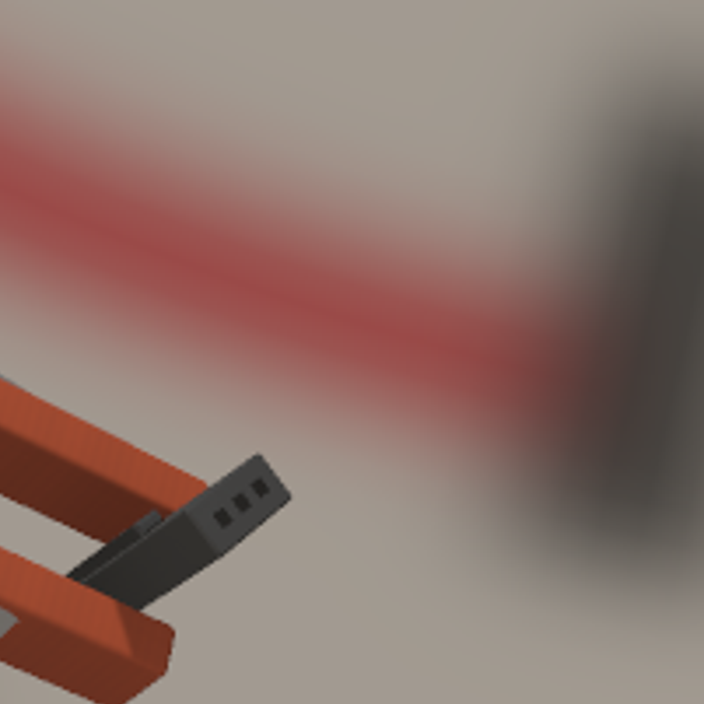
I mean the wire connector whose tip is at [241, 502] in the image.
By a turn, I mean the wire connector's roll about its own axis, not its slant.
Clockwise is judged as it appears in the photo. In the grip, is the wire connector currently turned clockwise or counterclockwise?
Clockwise
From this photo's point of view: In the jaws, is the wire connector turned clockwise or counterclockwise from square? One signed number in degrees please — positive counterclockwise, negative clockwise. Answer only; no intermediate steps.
-31
